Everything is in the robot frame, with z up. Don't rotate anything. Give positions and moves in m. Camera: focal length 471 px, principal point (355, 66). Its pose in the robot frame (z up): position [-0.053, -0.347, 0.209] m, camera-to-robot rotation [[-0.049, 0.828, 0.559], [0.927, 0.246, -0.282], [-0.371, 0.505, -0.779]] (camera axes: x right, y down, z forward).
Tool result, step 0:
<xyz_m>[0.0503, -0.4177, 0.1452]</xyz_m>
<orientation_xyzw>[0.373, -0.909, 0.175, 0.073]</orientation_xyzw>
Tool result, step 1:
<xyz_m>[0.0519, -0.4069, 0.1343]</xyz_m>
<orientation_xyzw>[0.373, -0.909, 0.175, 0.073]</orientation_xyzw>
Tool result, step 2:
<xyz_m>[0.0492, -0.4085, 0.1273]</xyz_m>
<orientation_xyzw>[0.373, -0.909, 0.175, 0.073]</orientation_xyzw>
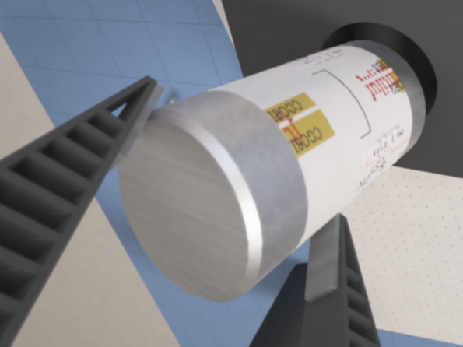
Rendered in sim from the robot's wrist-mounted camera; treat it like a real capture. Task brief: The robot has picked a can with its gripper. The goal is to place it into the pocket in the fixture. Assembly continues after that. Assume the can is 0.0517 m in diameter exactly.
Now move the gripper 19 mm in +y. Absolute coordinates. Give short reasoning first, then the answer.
Now at [0.0492, -0.4085, 0.1273]
Move by [0.0000, 0.0190, 0.0000]
x: 0.0492 + 0.0000 = 0.0492
y: -0.4085 + 0.0190 = -0.3895
z: 0.1273 + 0.0000 = 0.1273
Final answer: [0.0492, -0.3895, 0.1273]
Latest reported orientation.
[0.373, -0.909, 0.175, 0.073]
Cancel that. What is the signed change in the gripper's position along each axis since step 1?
[-0.0027, -0.0016, -0.0070]
